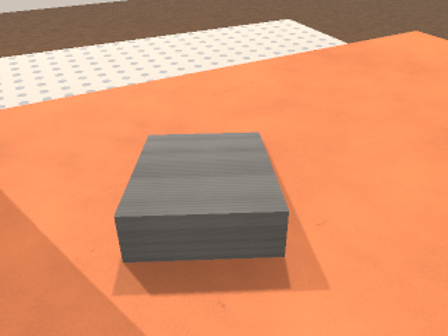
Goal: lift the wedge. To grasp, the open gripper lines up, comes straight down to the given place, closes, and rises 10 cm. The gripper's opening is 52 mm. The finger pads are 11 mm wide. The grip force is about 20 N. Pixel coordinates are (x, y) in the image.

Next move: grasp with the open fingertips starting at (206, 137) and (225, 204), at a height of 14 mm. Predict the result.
A finger hits the wedge on the way in.
